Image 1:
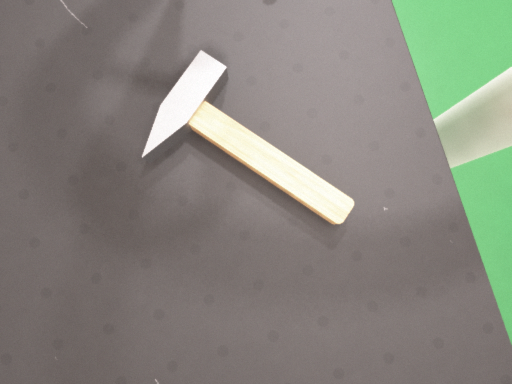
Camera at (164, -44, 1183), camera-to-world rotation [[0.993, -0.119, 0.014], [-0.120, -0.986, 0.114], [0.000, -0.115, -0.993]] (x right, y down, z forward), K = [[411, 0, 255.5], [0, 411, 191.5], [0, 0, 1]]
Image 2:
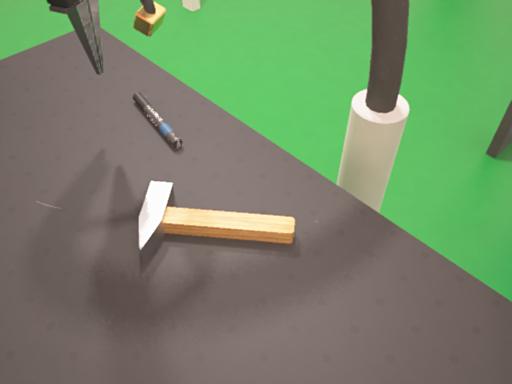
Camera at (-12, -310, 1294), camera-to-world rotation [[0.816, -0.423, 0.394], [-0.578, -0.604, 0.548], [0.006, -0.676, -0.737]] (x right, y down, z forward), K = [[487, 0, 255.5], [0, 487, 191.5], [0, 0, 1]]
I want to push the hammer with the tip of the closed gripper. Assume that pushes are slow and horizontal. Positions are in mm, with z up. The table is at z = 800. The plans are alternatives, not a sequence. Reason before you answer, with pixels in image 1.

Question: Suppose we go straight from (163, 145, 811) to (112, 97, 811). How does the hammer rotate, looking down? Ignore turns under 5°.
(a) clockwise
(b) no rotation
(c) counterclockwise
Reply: Center of mass: (195, 108)
Path: (230, 41) to (183, 95)
Looking along the push, its line passes 18 mm right of the center of mass.
Pushing on the right turns it counterclockwise.
Answer: c

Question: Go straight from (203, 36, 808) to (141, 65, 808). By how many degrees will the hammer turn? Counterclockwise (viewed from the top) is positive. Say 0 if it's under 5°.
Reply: Center of mass: (195, 108)
Path: (286, 147) to (217, 126)
Looking along the push, its line passes 8 mm left of the center of mass.
Pushing on the left turns it clockwise.
Answer: -21

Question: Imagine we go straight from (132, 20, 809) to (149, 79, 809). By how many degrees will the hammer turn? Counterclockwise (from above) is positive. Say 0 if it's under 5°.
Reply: Center of mass: (195, 108)
Path: (212, 174) to (224, 110)
Looking along the push, its line passes 26 mm right of the center of mass.
Pushing on the right turns it counterclockwise.
Answer: 39
